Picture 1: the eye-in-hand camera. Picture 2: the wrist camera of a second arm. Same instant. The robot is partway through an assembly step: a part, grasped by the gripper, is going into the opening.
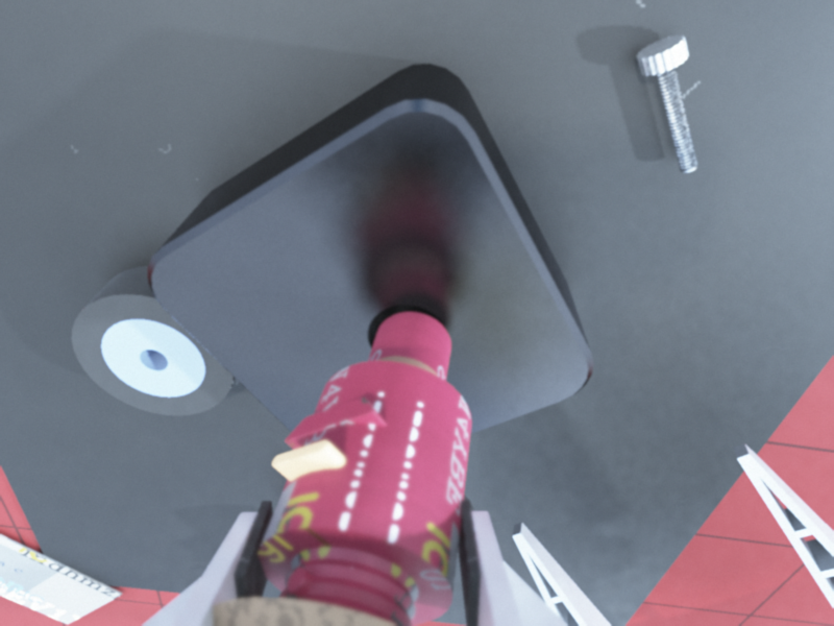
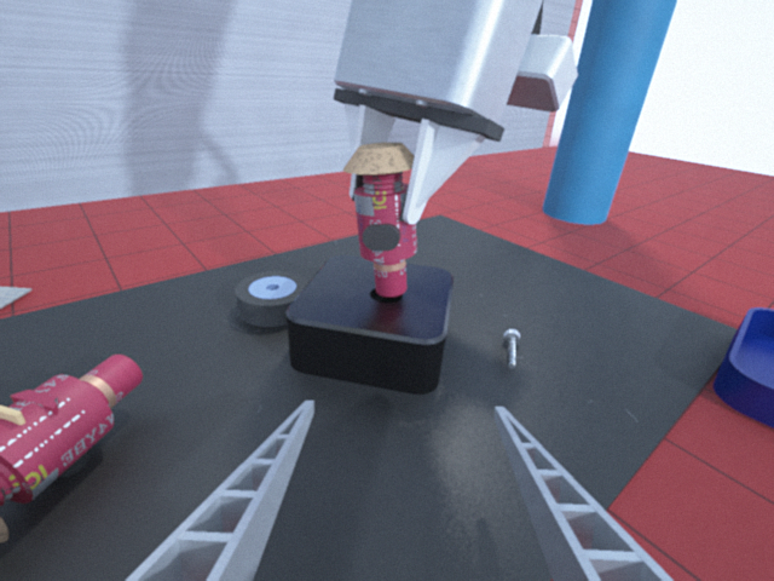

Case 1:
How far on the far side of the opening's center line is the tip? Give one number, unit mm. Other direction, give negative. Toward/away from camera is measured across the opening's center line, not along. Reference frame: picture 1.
-2
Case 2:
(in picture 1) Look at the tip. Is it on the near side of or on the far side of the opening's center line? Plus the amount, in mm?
near side, 2 mm
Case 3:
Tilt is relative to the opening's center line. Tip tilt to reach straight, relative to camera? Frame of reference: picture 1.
4° away from the camera.
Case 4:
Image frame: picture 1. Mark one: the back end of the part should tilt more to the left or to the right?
right
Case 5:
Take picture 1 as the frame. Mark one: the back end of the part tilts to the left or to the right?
left
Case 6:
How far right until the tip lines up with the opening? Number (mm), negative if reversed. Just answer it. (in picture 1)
-2
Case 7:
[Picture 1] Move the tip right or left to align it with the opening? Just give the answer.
left
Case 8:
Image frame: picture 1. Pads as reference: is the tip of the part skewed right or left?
right
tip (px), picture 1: x=414, y=339
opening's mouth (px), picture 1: x=406, y=337
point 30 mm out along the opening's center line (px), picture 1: x=397, y=433
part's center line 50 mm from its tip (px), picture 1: x=362, y=546
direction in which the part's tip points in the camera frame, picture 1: [0.16, -0.62, 0.77]
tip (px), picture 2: x=391, y=289
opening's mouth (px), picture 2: x=386, y=294
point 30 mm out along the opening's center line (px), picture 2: x=389, y=244
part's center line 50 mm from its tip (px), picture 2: x=384, y=200
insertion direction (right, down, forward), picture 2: [-0.05, 0.87, 0.48]
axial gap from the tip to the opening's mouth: 3 mm
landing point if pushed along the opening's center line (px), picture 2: x=391, y=294
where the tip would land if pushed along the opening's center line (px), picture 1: x=415, y=331
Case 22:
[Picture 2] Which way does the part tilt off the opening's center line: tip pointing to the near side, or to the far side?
near side
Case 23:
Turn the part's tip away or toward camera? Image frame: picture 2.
away
